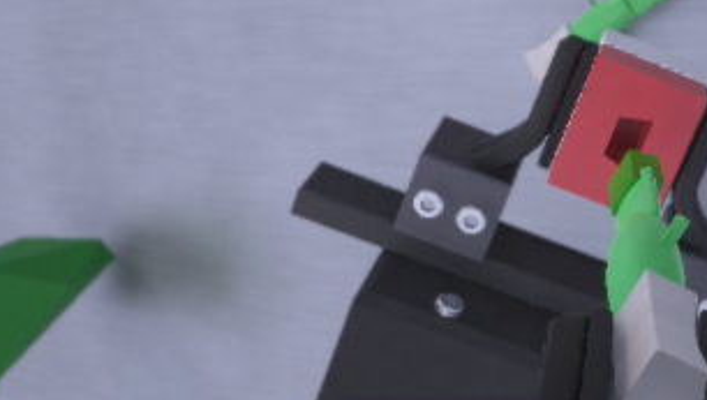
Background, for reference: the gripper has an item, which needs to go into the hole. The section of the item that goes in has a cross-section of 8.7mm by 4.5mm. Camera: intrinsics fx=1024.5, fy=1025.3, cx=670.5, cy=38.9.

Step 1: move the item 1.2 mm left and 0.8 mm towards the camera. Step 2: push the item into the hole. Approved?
No. Tilt the item's tail end 4° left, pivoting on its tip. Roll it 8° counterclockwise, as seen from its tail end. Then make that move, and push it straight in.
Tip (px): (631, 171)
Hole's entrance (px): (626, 141)
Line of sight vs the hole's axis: 19°
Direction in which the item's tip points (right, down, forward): [-0.09, -0.25, 0.96]
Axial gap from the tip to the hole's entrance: 11.7 mm
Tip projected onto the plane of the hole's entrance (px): (633, 147)
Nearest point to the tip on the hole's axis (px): (624, 165)
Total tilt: 5°
